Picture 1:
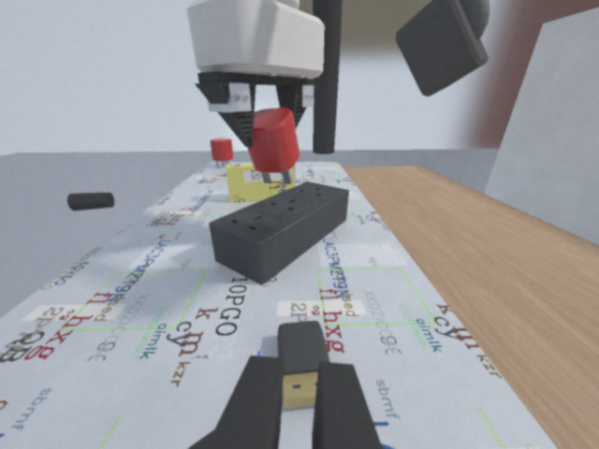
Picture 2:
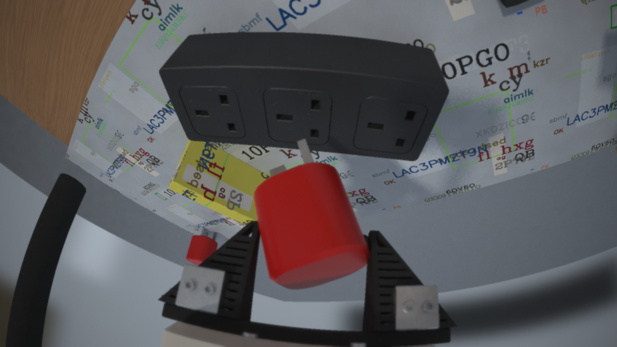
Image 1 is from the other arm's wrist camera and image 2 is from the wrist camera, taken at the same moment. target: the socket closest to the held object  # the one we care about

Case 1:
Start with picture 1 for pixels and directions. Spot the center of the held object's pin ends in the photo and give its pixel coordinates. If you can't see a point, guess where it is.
(281, 176)
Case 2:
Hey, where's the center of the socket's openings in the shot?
(287, 203)
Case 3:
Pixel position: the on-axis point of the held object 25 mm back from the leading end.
(275, 154)
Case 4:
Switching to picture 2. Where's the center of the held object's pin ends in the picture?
(291, 163)
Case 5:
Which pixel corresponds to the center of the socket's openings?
(297, 118)
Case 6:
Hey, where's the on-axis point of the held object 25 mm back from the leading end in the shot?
(303, 204)
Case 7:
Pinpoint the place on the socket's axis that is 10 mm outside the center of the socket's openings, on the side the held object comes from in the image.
(295, 132)
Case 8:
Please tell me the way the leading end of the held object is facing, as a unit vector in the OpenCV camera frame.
[-0.25, -0.77, 0.58]
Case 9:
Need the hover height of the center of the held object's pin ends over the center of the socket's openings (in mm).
26.1
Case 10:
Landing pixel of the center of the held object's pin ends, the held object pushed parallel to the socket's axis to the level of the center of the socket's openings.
(298, 126)
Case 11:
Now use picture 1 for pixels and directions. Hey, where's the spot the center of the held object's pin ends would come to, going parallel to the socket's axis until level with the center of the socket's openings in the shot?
(282, 201)
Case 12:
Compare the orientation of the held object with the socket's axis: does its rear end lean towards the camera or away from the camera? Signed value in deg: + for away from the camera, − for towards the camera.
-18
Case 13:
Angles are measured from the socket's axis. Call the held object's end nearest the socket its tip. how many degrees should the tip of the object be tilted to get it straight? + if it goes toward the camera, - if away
+18°
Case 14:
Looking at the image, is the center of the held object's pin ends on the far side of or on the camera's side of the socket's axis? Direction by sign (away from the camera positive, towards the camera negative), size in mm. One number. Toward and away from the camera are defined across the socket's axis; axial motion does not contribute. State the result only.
3.6
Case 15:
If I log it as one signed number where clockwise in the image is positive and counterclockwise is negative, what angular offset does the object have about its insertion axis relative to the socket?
-16°
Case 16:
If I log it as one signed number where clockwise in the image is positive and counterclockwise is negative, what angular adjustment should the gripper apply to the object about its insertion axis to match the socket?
16°
